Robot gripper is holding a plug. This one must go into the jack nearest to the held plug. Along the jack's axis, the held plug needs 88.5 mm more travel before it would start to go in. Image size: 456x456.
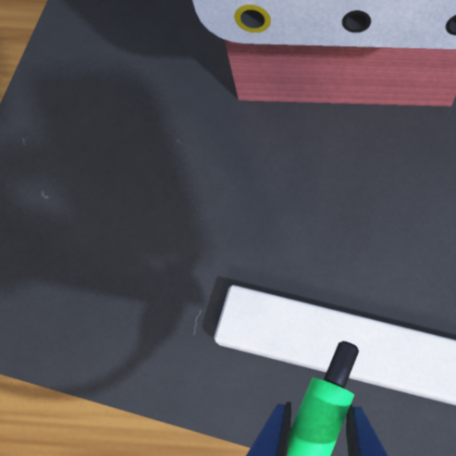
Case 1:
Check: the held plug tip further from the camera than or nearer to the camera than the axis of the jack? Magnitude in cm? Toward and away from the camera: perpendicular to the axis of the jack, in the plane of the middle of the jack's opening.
0.18 cm further
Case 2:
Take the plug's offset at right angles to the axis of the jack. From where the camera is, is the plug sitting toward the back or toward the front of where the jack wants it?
back
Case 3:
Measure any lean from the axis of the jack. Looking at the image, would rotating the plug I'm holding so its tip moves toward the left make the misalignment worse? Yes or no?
No
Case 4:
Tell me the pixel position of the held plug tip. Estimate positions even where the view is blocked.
[350, 343]
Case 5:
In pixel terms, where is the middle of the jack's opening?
[356, 21]
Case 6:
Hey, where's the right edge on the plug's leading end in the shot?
[357, 346]
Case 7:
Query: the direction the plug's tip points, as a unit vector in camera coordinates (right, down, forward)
[0.38, -0.90, 0.20]
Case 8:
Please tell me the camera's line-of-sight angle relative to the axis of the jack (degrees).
48
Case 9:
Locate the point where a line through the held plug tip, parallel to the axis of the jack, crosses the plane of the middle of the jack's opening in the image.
[355, 26]
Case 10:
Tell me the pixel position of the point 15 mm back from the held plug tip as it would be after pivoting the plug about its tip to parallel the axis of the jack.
[349, 407]
